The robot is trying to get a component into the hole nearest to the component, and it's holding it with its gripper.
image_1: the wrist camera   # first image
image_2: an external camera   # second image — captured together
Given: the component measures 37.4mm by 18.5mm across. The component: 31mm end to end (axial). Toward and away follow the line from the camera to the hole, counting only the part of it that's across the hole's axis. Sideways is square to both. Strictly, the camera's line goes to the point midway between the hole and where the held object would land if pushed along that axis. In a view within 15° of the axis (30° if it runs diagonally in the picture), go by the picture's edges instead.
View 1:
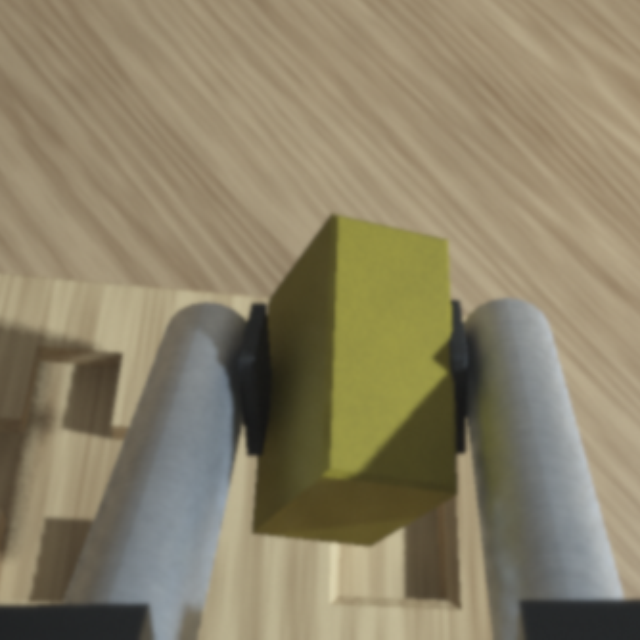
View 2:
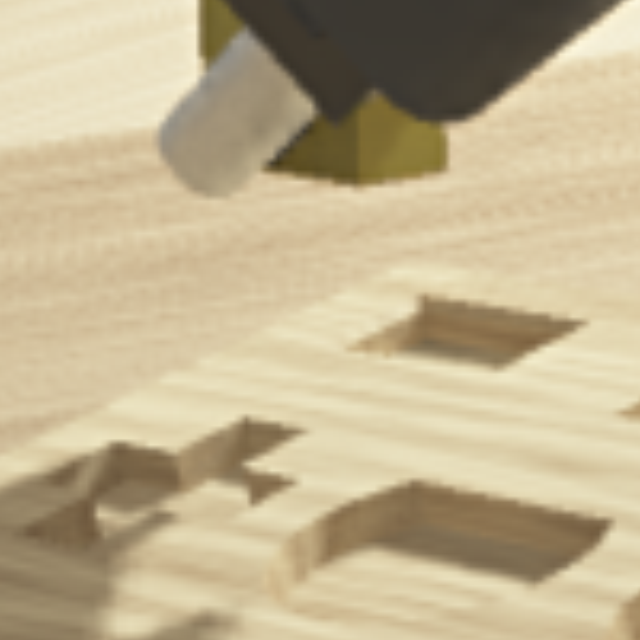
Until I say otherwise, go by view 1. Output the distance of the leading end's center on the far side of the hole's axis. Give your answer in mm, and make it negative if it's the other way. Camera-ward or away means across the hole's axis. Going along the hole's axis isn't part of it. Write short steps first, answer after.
View 1: leading end at [315, 418], hole at [395, 487]
View 2: leading end at [325, 169], hole at [453, 333]
Let g be the gap along the axis, d the offset away from view 1's camera, and s the offset to the right in view 1
s ≈ -17.6 mm
In view 1 it looks 1.2 mm out along the axis: 0.36 g + 0.93 d + 0.11 s = 1.2
In view 2 it looks 30.5 mm out along the axis: 0.94 g + 0.32 d + 0.08 s = 30.5
Solving: g = 37.8 mm, d = -11.3 mm
Final answer: -11.3
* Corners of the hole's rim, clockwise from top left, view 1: [344, 386], [442, 394], [450, 598], [340, 593]
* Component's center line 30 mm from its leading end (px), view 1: [391, 345]
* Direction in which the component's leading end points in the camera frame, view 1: [-0.39, 0.52, 0.76]
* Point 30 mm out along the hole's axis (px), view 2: [418, 170]
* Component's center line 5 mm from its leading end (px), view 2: [324, 139]
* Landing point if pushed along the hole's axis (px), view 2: [373, 380]
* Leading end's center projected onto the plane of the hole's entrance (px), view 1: [287, 492]

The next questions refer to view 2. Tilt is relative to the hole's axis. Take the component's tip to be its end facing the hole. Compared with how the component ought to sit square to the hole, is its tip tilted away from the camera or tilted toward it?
Toward it

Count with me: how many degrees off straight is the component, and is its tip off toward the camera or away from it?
7 degrees, toward the camera.
